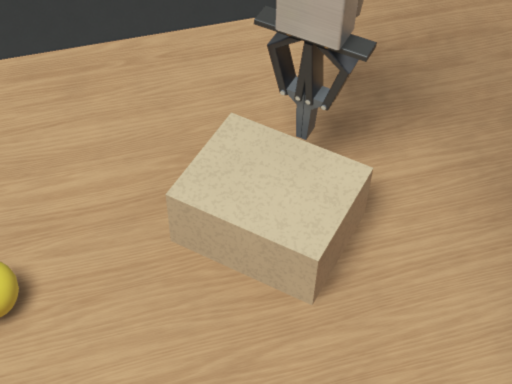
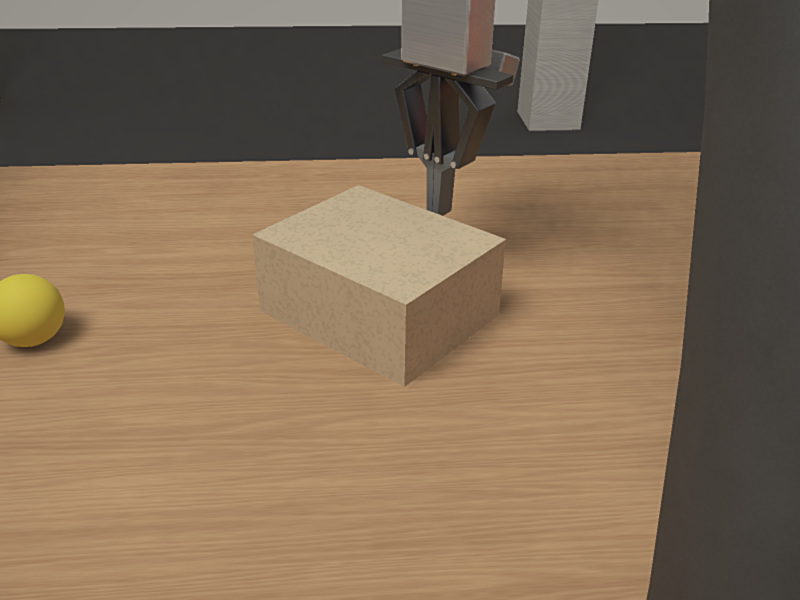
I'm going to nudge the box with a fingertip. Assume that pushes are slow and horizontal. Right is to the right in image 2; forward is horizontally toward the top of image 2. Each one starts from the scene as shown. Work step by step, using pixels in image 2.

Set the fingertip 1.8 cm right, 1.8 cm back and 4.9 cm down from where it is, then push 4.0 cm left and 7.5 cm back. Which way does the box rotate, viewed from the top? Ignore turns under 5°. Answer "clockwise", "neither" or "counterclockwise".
Center of mass: (379, 276)
Path: (460, 276) to (412, 328)
Looking along the push, its line passes 3.6 cm left of the center of mass.
Pushing on the left turns it clockwise.
Answer: clockwise

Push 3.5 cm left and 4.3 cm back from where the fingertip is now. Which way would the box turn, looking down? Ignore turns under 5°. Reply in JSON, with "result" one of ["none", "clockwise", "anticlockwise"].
Center of mass: (379, 276)
Path: (439, 212) to (396, 237)
Looking along the push, its line passes 0.4 cm right of the center of mass.
That leaves almost no lever to turn it.
Answer: {"result": "none"}

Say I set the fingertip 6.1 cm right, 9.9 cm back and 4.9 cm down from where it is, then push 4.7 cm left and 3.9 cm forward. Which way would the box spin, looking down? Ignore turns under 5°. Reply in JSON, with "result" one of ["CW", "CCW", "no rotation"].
Center of mass: (379, 276)
Path: (525, 333) to (457, 304)
Looking along the push, its line passes 4.3 cm right of the center of mass.
Pushing on the right turns it counterclockwise.
Answer: {"result": "CCW"}

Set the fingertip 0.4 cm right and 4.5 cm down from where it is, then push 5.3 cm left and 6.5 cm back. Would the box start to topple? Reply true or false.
Center of mass: (379, 276)
Path: (441, 261) to (376, 302)
The push is 1.0 cm up, and the edge of the base is 5.8 cm past the center of mass.
Tipping takes table friction over about 5.8, and most tables have less.
Answer: false
